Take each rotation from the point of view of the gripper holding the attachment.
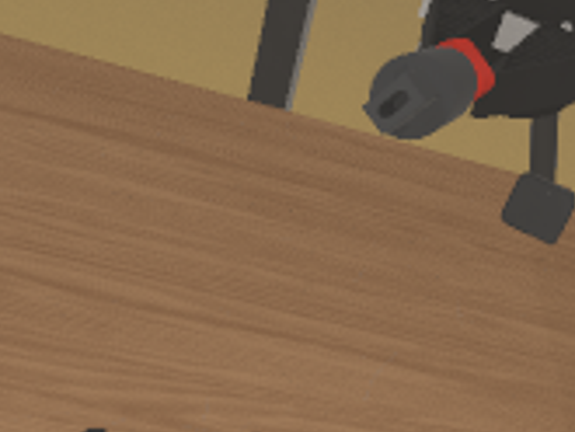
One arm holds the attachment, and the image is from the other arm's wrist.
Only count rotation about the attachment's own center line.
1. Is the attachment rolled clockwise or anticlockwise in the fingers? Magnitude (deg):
30.9° anticlockwise
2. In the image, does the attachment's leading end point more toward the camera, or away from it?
Toward
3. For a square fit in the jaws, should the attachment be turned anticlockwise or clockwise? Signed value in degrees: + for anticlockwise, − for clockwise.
-30.9
